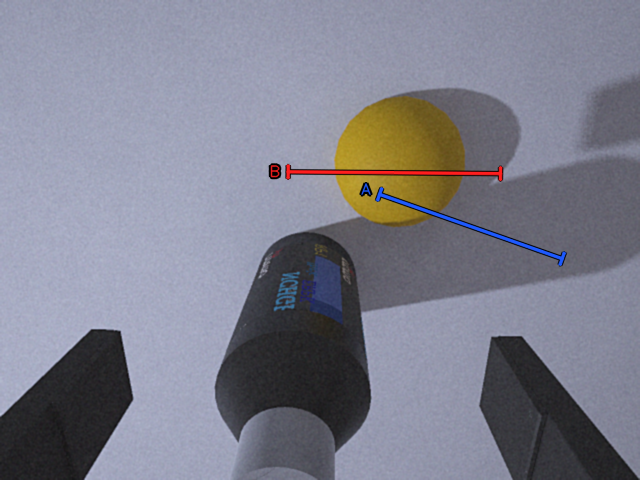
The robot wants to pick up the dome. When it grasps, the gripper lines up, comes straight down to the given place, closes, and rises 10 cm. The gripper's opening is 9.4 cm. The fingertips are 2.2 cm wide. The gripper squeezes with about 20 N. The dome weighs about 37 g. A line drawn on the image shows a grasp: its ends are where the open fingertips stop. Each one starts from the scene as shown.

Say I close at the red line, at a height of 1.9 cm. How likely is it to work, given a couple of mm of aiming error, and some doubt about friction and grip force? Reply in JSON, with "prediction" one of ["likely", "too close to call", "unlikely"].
{"prediction": "unlikely"}

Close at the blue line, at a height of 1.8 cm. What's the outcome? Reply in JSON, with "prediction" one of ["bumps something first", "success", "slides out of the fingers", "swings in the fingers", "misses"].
{"prediction": "bumps something first"}
